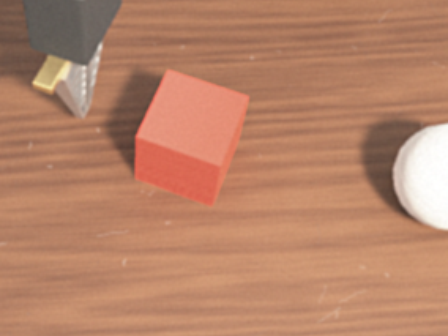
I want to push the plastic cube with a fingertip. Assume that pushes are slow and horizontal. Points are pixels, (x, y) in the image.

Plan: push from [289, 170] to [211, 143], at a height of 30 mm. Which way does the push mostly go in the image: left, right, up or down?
left

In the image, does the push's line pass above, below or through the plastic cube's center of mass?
Through it

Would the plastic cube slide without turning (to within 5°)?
Yes.
